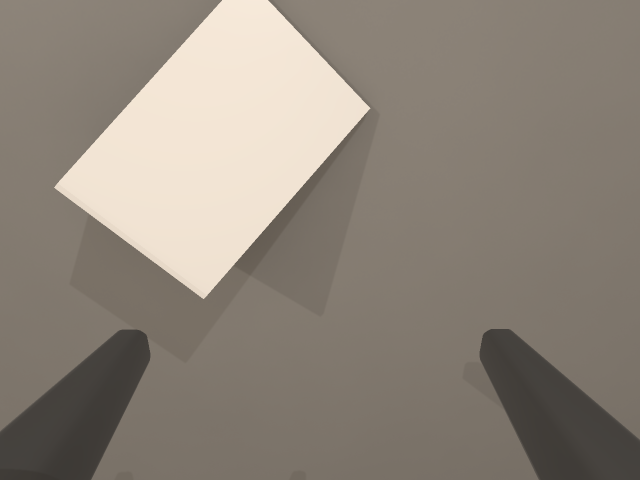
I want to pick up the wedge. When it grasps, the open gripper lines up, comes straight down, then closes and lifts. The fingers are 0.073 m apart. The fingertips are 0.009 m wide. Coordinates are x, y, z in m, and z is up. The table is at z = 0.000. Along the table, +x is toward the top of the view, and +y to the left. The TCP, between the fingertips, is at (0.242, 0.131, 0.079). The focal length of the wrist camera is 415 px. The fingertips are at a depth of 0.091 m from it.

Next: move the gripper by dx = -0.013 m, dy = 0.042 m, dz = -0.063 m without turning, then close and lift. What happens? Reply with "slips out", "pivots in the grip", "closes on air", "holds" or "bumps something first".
slips out

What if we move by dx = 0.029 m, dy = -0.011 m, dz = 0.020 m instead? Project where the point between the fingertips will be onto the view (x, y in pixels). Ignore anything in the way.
(389, 268)

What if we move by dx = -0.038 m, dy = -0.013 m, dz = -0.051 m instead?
(351, 340)

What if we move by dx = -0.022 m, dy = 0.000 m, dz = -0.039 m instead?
(315, 325)

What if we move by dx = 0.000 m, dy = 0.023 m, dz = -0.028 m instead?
(235, 282)

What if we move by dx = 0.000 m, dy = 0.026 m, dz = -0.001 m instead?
(200, 342)

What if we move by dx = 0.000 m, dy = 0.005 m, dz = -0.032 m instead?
(298, 276)

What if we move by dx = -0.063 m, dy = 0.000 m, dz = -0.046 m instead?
(316, 404)
